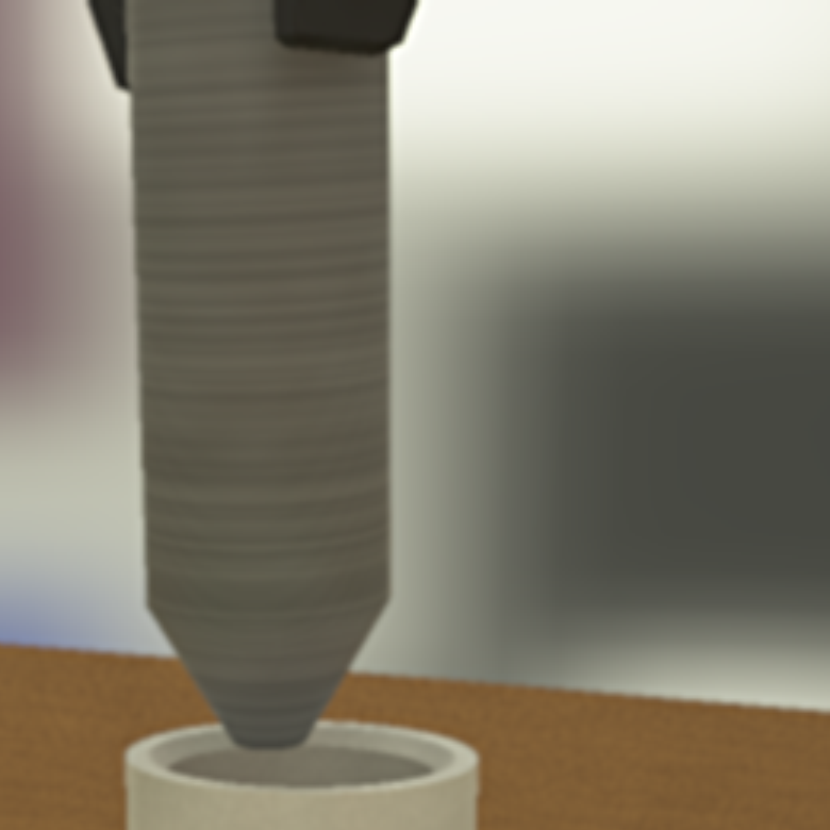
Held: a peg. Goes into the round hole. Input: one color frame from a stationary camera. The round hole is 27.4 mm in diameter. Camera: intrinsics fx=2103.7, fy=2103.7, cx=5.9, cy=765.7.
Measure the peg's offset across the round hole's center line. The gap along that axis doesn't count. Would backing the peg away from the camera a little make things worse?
Yes
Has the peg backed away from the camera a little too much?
Yes
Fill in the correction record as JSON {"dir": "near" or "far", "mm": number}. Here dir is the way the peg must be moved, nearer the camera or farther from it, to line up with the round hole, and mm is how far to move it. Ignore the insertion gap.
{"dir": "near", "mm": 5}
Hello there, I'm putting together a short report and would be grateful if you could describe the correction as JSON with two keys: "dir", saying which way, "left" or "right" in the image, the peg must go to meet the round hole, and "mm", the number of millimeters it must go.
{"dir": "right", "mm": 3}
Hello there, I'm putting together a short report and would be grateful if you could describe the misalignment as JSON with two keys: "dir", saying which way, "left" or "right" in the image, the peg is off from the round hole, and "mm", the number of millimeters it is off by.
{"dir": "left", "mm": 3}
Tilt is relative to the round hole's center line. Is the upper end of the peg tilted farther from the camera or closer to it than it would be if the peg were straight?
closer
